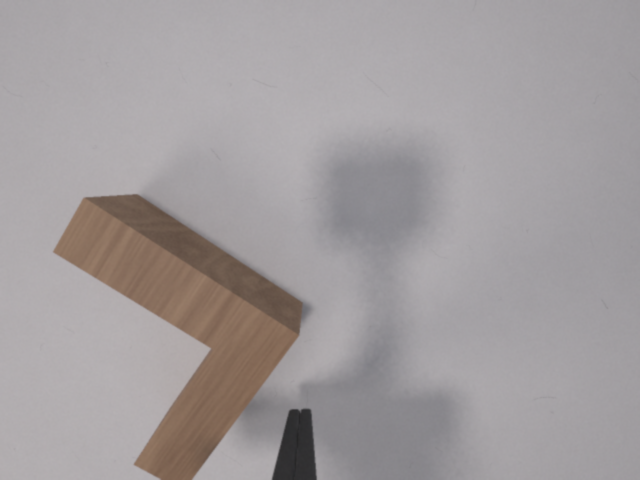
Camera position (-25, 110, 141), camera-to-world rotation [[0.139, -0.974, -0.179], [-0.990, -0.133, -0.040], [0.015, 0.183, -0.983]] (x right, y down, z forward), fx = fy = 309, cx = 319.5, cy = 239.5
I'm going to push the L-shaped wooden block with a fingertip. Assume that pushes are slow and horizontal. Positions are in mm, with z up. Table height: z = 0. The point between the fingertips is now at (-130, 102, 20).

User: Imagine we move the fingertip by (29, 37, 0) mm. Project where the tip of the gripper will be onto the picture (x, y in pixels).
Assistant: (223, 353)

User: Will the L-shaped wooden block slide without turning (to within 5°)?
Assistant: Yes.

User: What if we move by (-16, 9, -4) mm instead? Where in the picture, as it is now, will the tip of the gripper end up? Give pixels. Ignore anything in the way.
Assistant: (278, 443)

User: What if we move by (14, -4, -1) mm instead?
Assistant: (314, 394)

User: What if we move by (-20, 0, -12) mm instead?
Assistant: (296, 438)

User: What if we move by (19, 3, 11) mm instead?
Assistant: (298, 399)
